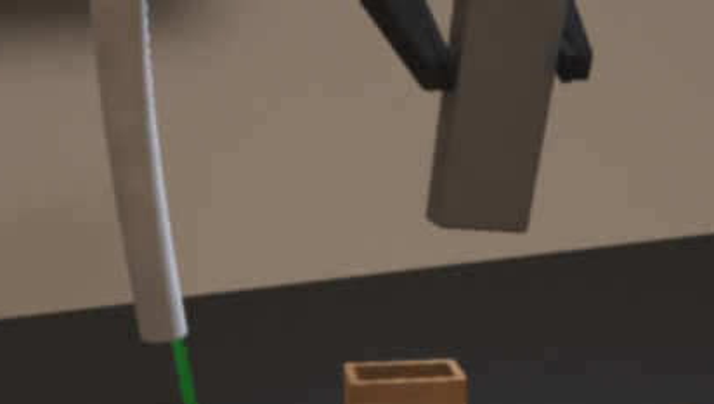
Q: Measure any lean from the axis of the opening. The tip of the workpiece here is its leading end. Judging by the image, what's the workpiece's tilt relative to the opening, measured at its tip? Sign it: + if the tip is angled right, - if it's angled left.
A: -6°
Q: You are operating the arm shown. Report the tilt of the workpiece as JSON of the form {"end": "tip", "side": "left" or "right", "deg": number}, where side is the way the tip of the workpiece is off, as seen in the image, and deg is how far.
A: {"end": "tip", "side": "left", "deg": 6}
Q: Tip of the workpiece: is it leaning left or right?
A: Left.
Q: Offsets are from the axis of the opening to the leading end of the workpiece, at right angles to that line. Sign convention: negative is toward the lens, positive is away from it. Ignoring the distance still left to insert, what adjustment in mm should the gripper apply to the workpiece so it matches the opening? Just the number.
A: -3.5
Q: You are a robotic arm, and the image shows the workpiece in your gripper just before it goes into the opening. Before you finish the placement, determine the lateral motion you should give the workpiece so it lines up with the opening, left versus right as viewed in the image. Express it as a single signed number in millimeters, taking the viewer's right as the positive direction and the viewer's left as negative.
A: -12.4 mm
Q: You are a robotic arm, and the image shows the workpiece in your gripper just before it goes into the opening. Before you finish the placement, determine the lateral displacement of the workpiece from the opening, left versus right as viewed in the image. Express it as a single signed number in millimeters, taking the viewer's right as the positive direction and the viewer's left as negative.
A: +12.4 mm
